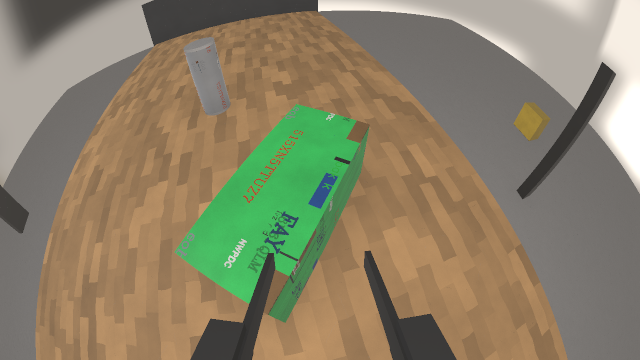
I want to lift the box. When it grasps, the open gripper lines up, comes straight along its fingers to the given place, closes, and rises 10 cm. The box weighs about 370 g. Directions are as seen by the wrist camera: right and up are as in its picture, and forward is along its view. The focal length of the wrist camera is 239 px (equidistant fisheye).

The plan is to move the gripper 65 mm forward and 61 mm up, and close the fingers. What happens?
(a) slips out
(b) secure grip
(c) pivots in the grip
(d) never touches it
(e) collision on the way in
d

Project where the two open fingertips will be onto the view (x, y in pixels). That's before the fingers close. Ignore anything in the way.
[288, 162] and [351, 161]
